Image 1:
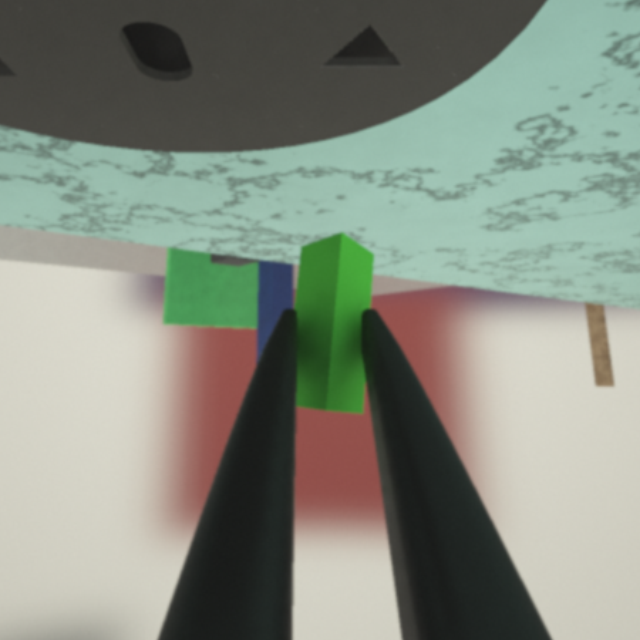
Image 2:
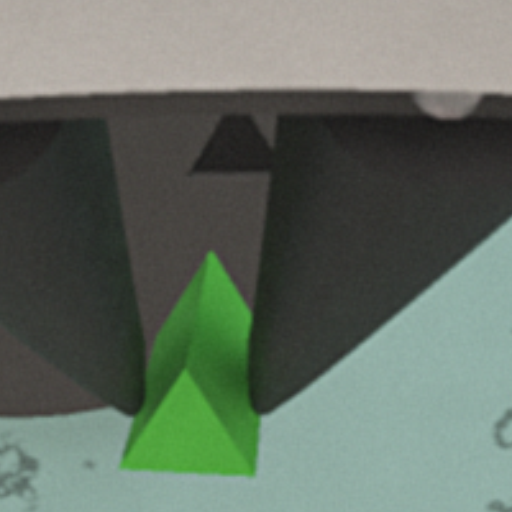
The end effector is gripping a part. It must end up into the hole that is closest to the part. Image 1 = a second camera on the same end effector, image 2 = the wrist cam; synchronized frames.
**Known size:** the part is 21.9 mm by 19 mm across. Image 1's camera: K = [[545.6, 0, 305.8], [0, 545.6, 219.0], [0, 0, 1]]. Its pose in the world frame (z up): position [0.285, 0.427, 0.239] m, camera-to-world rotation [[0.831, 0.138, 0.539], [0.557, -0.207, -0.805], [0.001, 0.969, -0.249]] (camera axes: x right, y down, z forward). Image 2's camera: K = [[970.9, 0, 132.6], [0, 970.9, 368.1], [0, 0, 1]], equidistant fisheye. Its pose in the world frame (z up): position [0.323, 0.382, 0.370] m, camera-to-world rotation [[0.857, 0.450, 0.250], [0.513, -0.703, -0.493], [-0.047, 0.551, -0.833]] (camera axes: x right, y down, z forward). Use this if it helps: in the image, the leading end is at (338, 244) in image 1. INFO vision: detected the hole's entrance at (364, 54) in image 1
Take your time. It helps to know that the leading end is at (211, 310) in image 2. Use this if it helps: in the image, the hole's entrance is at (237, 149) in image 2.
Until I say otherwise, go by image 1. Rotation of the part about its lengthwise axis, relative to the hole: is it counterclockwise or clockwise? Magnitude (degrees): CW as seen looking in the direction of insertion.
0°

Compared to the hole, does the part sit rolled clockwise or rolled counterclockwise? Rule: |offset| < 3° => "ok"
ok

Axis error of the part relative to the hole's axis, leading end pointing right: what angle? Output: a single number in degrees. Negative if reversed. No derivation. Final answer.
6

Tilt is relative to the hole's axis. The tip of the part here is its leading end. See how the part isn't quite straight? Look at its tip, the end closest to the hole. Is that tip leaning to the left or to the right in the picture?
Right

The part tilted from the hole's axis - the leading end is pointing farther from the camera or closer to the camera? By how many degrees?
farther, 4°

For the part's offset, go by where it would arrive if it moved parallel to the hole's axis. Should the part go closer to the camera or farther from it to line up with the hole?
Closer

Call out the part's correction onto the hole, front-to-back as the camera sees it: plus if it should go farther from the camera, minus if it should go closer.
-12.4 mm

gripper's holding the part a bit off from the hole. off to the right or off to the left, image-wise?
to the left
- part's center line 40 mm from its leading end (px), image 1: (325, 389)
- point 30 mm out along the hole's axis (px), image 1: (367, 152)
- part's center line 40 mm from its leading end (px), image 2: (189, 422)
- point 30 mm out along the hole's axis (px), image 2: (244, 199)
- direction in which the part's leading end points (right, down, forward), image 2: [0.16, -0.50, 0.85]
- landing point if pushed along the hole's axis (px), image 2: (206, 200)
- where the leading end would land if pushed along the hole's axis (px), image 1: (336, 77)
